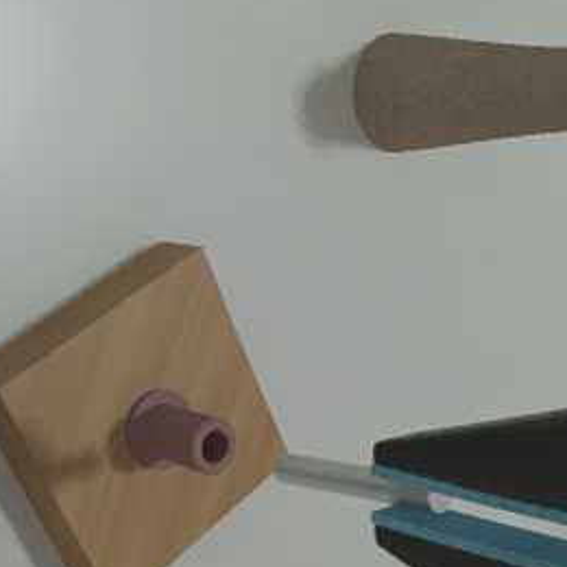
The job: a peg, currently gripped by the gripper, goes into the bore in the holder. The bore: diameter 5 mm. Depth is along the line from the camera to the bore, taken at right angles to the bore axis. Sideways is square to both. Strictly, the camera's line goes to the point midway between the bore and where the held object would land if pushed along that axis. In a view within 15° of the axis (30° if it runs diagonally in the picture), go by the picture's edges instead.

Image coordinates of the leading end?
[285, 467]
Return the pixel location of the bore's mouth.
[215, 447]
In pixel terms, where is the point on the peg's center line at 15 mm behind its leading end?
[361, 481]
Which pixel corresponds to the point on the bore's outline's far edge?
[228, 450]
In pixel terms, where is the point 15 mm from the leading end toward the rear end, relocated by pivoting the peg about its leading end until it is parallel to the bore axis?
[366, 490]
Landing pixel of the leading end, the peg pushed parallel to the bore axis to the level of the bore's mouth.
[212, 445]
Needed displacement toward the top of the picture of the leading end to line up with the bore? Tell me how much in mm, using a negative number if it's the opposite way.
0.0
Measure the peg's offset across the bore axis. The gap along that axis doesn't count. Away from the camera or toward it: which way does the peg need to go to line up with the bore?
away
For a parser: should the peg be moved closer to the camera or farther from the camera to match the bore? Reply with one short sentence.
It should be moved farther from the camera.
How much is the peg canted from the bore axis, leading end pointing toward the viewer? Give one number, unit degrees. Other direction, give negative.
-4
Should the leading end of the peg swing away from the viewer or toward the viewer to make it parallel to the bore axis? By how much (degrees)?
4° toward
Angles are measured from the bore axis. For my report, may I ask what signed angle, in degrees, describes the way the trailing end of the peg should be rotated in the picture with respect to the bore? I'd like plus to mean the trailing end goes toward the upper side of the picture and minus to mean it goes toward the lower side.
-4°
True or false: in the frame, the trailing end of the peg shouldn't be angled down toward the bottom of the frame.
False
